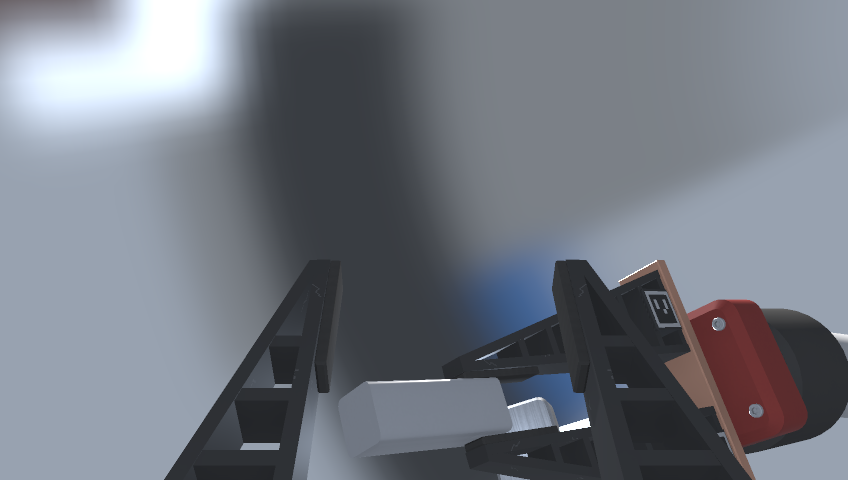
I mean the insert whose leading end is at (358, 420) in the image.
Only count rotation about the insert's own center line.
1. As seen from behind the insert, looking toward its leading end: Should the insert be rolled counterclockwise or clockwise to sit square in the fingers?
counterclockwise
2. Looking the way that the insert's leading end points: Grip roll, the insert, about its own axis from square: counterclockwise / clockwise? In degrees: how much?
clockwise, 3°
